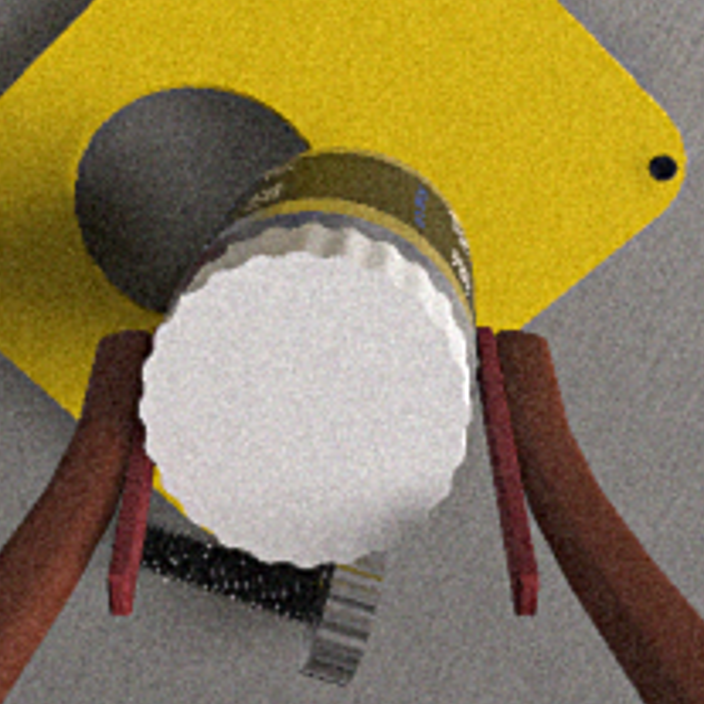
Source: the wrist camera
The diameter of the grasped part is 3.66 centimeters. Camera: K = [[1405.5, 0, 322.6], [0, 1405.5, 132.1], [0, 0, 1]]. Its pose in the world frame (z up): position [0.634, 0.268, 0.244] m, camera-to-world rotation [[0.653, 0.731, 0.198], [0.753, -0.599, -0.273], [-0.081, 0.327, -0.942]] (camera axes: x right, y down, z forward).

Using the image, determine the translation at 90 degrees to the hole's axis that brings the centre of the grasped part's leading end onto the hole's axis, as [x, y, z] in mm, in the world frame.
[-17.1, -15.9, 0.0]
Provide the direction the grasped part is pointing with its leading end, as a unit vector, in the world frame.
[0.13, -0.09, -0.99]
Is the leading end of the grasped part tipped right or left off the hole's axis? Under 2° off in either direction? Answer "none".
Right
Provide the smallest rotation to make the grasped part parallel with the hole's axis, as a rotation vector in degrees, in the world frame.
[5, 7, 0]
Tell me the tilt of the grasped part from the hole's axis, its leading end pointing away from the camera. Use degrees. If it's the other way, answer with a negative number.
8
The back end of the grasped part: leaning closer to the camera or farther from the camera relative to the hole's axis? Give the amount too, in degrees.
8° closer
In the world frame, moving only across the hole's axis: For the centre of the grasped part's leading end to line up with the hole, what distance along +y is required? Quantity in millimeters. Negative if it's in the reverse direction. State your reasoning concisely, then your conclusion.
Move right ≈ -23.0 mm, along [0.84, 0.55, 0.00]
Move farther from the camera ≈ 3.9 mm, along [0.55, -0.84, 0.00]
y: -23.0 × 0.55 + 3.9 × -0.84 = -15.9 mm
Answer: -15.9
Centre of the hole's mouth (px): (197, 213)
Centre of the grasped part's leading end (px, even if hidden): (343, 270)
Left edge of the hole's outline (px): (73, 176)
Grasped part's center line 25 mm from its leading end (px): (328, 324)
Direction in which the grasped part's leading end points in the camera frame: [0.09, -0.18, 0.98]
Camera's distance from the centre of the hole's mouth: 21.5 cm
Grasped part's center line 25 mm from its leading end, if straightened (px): (330, 353)
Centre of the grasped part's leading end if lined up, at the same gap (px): (182, 248)
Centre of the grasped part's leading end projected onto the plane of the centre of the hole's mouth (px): (349, 233)
